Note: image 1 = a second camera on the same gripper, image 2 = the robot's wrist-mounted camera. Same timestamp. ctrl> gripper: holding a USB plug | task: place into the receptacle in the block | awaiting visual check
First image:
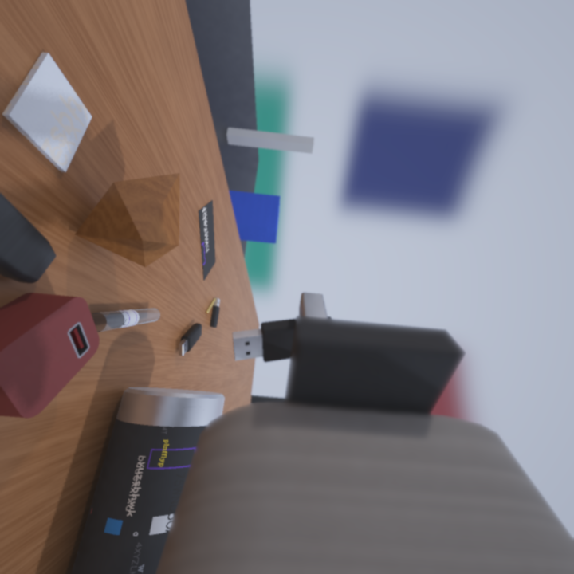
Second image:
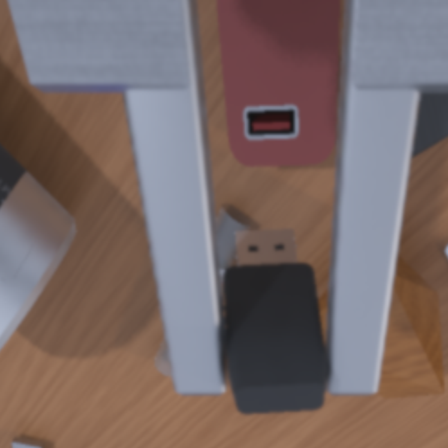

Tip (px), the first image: [233, 346]
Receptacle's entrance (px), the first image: [79, 340]
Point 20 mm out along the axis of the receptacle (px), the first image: [131, 344]
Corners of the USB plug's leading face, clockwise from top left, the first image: [232, 331], [234, 353], [234, 361], [232, 339]
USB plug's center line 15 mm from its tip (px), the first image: [269, 341]
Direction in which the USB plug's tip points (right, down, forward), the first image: [-0.98, 0.09, -0.20]
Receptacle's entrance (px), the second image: [271, 122]
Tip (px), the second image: [264, 239]
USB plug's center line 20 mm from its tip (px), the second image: [271, 309]
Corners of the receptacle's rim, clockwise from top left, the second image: [246, 110], [295, 109], [295, 134], [248, 135]
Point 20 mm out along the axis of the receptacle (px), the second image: [270, 148]
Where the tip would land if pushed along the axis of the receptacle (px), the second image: [269, 145]
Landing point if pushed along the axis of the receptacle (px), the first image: [88, 333]
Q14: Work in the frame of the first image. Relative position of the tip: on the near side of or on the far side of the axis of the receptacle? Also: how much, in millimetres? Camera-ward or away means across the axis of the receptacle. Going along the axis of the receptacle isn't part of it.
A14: 4 mm to the far side
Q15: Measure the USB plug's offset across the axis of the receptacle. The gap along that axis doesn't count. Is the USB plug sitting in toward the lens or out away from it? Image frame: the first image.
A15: out
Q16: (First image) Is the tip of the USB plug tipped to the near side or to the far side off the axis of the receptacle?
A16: Near side
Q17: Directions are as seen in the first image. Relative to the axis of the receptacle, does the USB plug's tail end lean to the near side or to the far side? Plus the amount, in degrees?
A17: 7° to the far side
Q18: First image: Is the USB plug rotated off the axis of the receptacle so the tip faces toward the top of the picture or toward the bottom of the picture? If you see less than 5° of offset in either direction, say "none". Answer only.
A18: Down
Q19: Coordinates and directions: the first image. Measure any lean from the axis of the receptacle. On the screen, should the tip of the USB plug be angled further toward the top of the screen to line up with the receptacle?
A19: Yes
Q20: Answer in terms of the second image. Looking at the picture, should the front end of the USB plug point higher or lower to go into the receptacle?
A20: lower
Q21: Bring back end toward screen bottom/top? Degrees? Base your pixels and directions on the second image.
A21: Toward screen top, 13°
